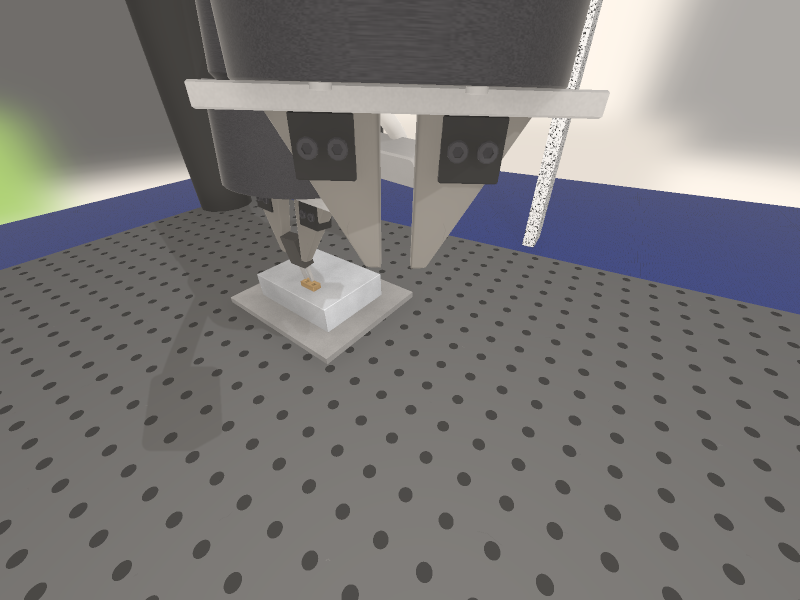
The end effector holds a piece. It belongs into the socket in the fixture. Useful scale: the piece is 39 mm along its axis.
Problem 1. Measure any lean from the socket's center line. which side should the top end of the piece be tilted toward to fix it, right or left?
right

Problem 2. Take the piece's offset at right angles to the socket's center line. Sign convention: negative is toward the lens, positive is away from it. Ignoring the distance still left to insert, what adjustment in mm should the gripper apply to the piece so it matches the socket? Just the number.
3.0
